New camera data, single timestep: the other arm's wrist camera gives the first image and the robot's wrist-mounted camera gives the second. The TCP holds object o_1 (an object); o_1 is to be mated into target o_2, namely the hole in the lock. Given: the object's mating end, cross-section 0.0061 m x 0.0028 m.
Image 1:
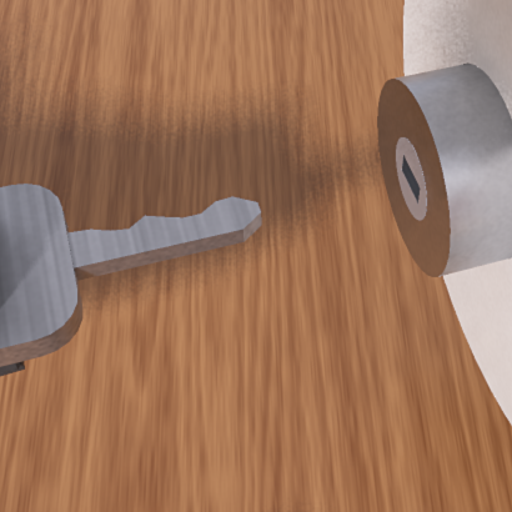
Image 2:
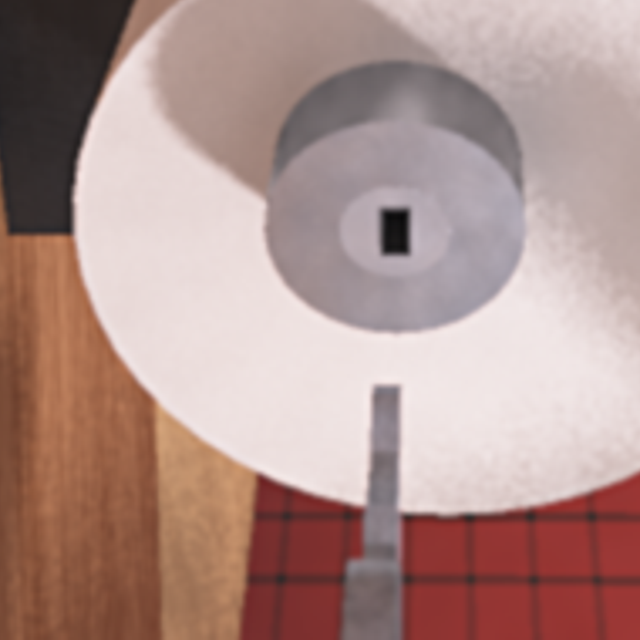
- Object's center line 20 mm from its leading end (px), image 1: (111, 247)
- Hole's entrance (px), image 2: (395, 231)
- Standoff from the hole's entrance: 22.0 mm
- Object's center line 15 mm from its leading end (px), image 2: (381, 531)
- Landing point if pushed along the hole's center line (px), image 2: (395, 231)
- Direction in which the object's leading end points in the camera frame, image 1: [0.95, -0.22, 0.24]
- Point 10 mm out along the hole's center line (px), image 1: (343, 194)
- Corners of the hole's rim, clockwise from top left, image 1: (403, 153), (420, 188), (418, 204), (402, 169)
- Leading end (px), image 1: (259, 213)
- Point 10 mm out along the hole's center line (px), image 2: (392, 298)

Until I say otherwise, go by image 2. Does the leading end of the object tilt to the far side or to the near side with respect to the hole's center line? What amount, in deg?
0.0 degrees
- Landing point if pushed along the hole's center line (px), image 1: (411, 179)
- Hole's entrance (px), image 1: (411, 178)
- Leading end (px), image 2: (387, 391)
